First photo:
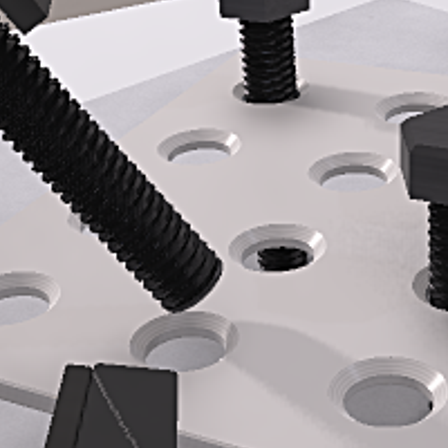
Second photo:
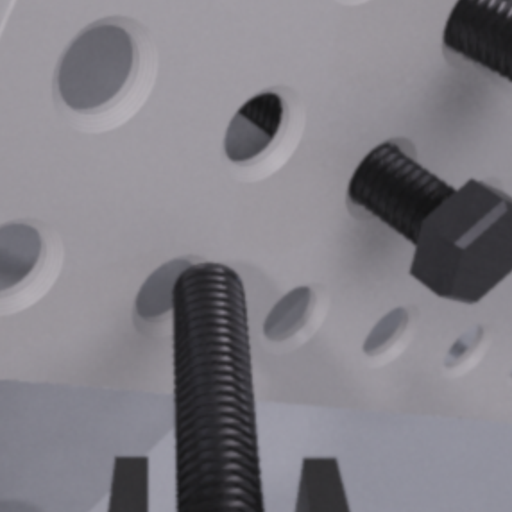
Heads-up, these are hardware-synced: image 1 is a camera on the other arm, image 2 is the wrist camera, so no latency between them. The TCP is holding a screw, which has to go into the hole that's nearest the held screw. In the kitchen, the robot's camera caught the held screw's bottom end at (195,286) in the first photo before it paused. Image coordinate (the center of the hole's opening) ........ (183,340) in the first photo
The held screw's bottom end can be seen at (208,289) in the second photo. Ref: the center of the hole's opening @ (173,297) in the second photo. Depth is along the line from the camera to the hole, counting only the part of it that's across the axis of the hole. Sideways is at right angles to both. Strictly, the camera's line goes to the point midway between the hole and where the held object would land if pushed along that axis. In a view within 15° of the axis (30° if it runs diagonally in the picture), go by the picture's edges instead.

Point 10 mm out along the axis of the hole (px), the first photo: (177,284)
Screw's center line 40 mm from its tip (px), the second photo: (218,473)
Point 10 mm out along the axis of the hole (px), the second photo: (207,330)
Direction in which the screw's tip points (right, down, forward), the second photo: [-0.01, -0.69, 0.73]
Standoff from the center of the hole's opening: 6.3 mm
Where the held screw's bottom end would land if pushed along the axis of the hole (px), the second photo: (186,268)
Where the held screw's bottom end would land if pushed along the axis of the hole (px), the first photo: (199,321)

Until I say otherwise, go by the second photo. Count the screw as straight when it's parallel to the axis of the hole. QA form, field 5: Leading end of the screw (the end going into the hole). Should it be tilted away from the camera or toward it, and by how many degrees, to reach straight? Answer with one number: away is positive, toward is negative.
-20.8°

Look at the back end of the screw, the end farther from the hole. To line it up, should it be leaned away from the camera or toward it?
Away

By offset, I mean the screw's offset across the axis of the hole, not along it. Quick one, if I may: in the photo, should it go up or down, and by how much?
Down, 5.0 mm

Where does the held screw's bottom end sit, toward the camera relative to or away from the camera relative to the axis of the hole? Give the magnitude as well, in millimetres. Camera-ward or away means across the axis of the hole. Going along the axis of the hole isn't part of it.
Toward, 2.7 mm

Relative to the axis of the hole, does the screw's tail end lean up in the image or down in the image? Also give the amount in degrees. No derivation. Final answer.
Down, 25.9 degrees

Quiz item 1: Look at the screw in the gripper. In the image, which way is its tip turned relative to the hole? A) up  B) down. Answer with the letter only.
A
